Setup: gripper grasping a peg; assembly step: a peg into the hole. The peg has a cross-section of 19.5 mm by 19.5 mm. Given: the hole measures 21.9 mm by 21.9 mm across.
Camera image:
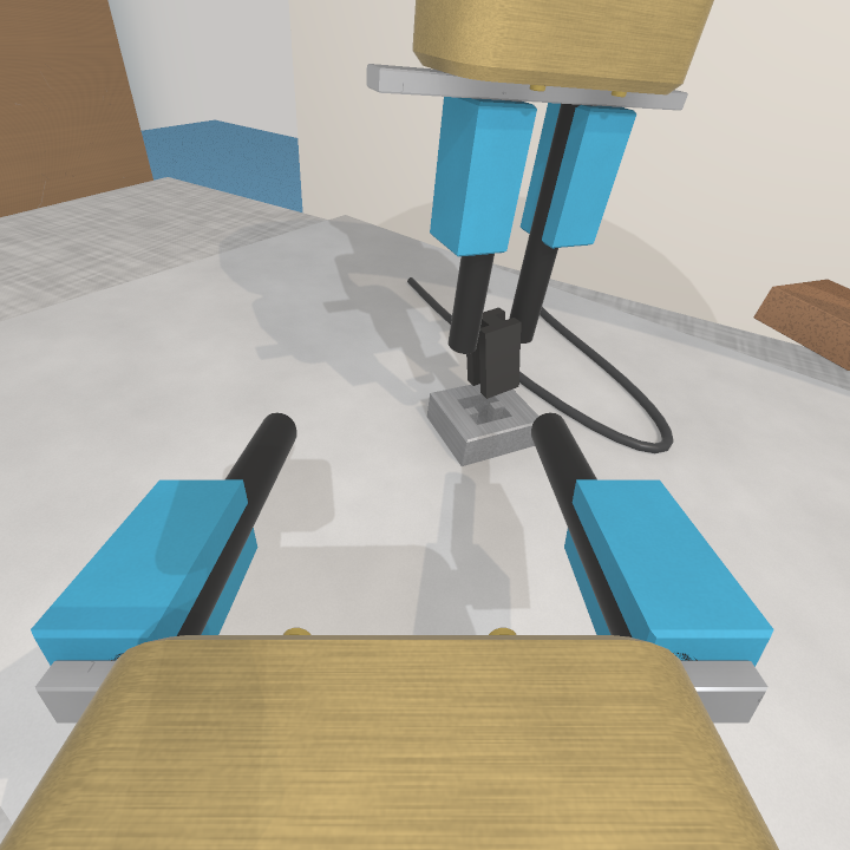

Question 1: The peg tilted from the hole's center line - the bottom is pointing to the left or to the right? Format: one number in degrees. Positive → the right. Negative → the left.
11
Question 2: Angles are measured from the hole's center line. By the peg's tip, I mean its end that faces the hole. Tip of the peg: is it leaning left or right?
Right.
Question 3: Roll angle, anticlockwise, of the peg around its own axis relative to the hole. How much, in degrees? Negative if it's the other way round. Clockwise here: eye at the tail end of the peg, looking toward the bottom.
0
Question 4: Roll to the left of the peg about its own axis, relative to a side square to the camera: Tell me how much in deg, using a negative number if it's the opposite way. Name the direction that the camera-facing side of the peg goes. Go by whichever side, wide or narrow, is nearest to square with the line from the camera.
-31
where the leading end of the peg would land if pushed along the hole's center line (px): (488, 400)
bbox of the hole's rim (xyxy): [458, 392, 511, 424]
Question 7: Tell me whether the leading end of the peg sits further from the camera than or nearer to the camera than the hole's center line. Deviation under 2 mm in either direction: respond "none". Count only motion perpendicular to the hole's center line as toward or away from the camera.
further
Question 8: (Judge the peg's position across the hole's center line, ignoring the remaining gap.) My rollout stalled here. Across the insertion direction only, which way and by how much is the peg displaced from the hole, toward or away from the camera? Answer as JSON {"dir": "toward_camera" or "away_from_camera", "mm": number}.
{"dir": "away_from_camera", "mm": 6.9}
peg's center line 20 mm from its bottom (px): (492, 350)
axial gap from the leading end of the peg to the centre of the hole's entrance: 11.5 mm
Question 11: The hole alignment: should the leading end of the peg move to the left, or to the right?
left
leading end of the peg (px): (492, 383)
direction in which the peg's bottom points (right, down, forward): [0.10, 0.77, 0.63]
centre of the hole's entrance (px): (484, 407)
